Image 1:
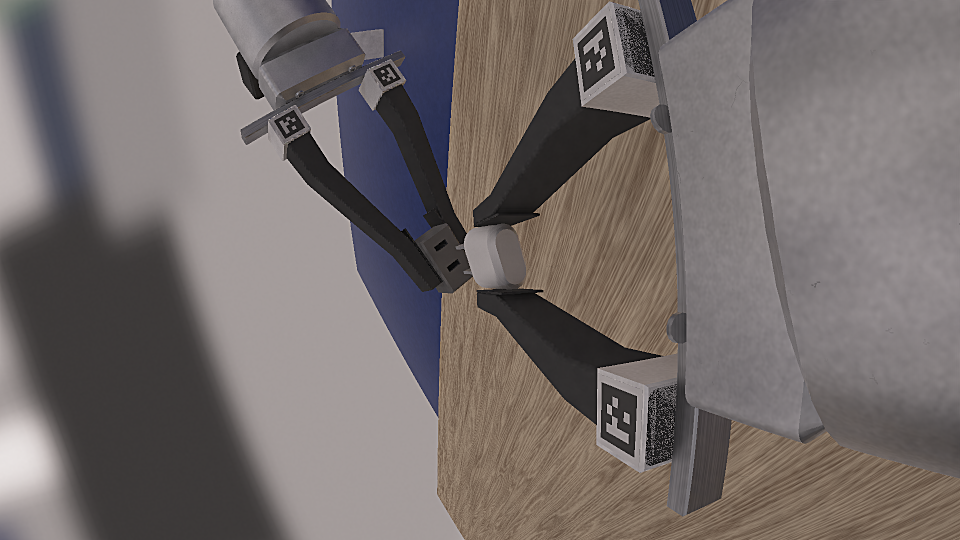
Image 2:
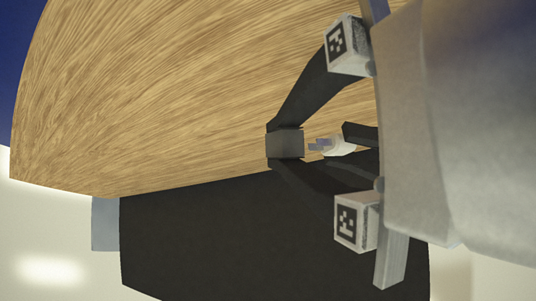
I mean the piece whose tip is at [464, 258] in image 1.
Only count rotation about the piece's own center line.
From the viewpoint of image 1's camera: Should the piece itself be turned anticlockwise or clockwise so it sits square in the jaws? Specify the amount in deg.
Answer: Clockwise, 18°
